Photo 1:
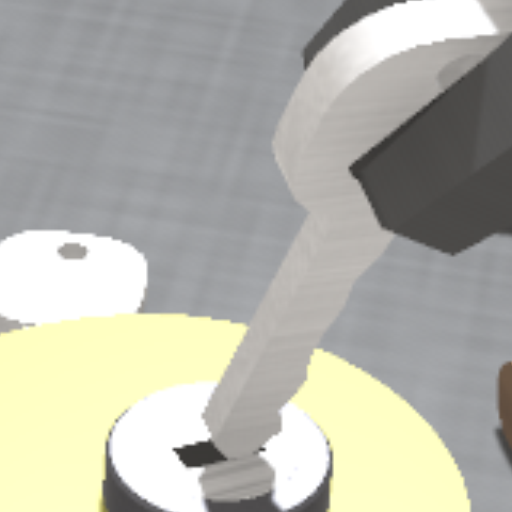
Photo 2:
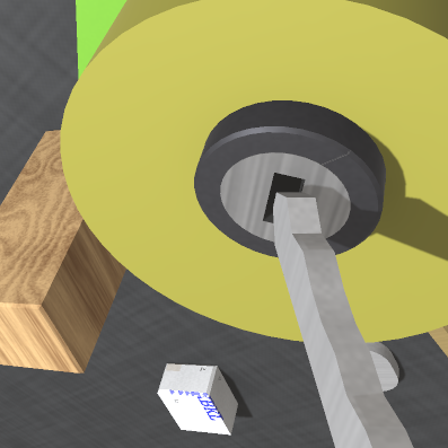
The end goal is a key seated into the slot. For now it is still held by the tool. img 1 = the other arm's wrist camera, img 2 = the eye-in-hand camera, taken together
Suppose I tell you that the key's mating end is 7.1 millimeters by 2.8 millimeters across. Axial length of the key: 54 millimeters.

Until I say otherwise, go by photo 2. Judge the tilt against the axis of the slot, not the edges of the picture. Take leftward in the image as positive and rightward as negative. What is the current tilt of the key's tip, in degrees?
20°

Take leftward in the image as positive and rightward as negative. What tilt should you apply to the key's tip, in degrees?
-20°

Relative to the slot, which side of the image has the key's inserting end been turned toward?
Left

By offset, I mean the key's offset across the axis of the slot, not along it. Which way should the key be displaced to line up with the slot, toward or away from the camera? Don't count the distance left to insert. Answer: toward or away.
away

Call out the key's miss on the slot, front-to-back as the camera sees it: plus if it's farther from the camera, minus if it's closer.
-1.0 mm

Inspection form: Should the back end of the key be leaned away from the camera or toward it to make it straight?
The back end should be leaned 6° away from the camera.

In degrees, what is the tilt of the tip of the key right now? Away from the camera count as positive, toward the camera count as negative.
+6°

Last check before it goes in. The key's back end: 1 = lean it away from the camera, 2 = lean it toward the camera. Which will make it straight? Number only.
1
